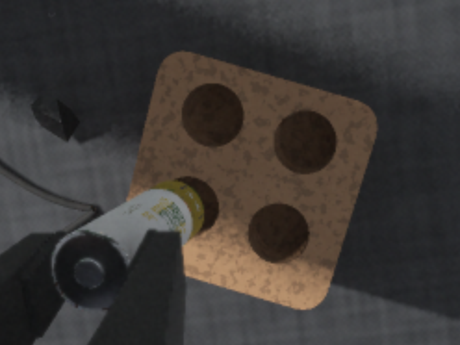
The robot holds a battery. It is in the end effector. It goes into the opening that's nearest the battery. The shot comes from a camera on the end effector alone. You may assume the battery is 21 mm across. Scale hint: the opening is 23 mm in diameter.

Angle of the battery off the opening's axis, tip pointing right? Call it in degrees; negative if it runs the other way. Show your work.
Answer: Tip at (174,211)
50 mm back along its center line: (120,250)
If it were straight, that would be at (132,237)
The difference has a component of 13.1 px left
At about 3.66 px/mm, that's 13.1 / 3.66 = 3.6 mm
Its tail end leans asin(3.6 / 50) = 4° that way, so its tip points right
Final answer: 4
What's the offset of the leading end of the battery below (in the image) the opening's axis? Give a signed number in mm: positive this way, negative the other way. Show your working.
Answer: Tip at (174,211), opening at (188,207)
Gap along the axis ≈ 29.6 mm
Pushed straight in, it lands at (191,200)
Its miss has a component of 6.8 px up in the image
Scale that way ≈ 2.66 px/mm
Offset = 6.8 / 2.66 = 2.6 mm
Final answer: -2.6
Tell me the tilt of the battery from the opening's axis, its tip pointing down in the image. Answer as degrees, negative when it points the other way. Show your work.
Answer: Tip at (174,211)
50 mm back along its center line: (120,250)
If it were straight, that would be at (132,237)
The difference has a component of 13.4 px down in the image
At about 3.68 px/mm, that's 13.4 / 3.68 = 3.6 mm
Its tail end leans asin(3.6 / 50) = 4° that way, so its tip points up in the image
Final answer: -4
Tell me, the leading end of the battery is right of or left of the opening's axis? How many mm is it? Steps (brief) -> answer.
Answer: Tip at (174,211), opening at (188,207)
Gap along the axis ≈ 29.6 mm
Pushed straight in, it lands at (191,200)
Its miss has a component of 3.1 px right
Scale that way ≈ 2.64 px/mm
Offset = 3.1 / 2.64 = 1.2 mm
Final answer: 1.2 mm right
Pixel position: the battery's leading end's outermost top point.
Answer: (172,180)
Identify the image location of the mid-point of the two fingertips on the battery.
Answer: (110,257)
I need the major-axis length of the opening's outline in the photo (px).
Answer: 62
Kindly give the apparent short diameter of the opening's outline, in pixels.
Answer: 59
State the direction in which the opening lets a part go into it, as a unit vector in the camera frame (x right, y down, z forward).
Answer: [0.09, -0.20, 0.98]
